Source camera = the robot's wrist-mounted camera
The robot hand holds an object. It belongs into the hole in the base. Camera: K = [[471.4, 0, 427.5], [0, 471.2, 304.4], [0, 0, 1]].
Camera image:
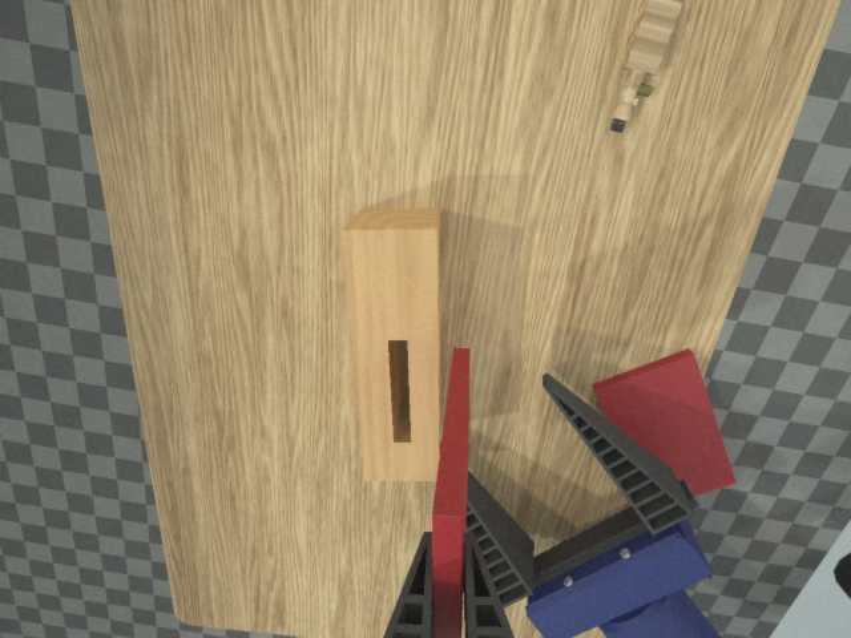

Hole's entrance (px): [400, 394]
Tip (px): [461, 405]
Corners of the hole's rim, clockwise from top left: [387, 340], [407, 340], [411, 442], [393, 442]
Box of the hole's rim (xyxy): [387, 340, 411, 442]
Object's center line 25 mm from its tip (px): [458, 439]
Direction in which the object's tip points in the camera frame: [0.10, -0.31, 0.95]
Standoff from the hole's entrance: 14.2 mm
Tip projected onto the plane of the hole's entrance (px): [460, 387]
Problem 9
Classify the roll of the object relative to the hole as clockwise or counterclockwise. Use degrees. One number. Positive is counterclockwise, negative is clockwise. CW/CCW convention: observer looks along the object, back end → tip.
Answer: 0.0
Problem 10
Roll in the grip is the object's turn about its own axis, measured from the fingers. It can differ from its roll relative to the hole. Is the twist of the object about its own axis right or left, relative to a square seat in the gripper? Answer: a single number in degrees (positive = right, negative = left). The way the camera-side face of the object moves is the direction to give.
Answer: 0.1
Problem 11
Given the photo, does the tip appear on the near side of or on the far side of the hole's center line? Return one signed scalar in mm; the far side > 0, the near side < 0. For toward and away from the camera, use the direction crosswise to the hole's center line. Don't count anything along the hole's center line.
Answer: -5.9
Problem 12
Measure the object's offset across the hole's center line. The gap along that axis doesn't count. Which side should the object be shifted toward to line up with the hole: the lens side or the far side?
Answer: the far side
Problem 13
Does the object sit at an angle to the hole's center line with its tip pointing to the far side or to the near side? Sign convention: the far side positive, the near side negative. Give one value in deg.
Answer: 4.0
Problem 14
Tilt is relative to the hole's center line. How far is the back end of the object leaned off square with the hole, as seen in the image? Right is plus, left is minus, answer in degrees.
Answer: -3.7°
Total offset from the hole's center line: 27.6 mm
